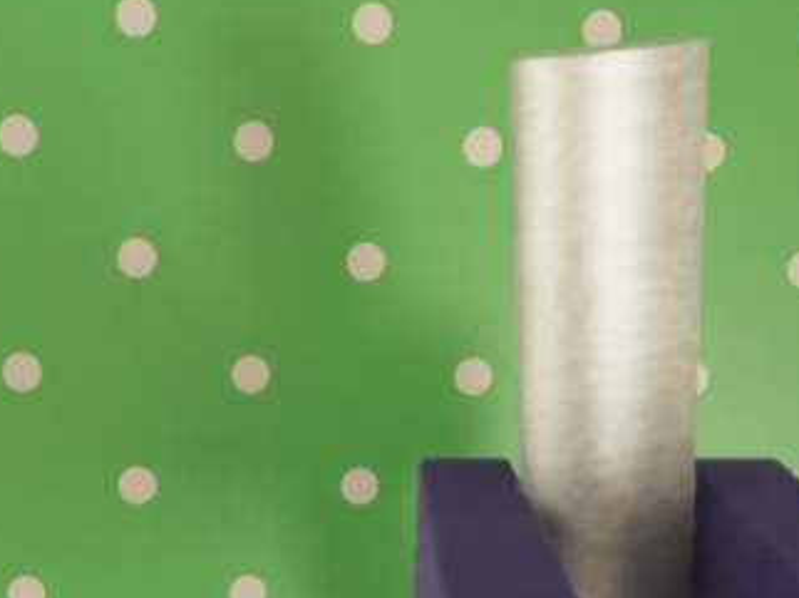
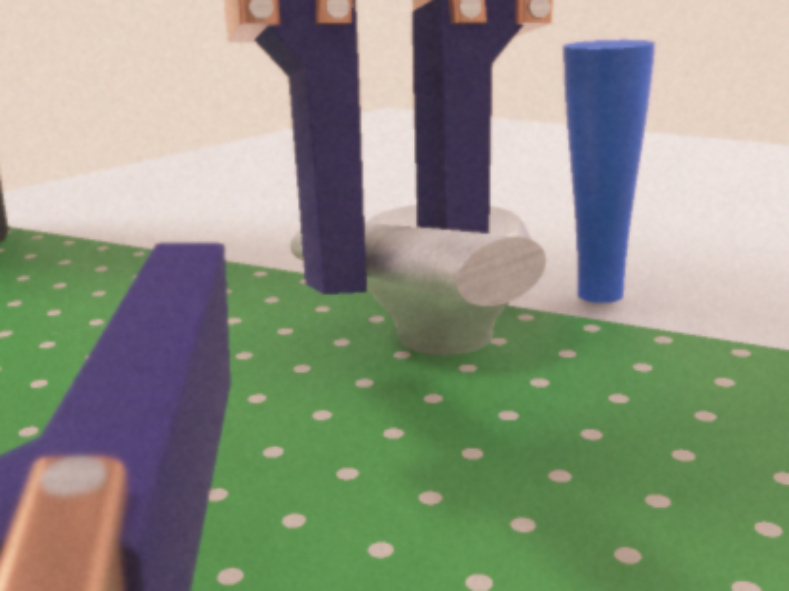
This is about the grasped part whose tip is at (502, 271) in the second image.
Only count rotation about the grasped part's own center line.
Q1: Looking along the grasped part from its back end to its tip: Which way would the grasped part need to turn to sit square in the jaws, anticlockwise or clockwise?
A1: Anticlockwise
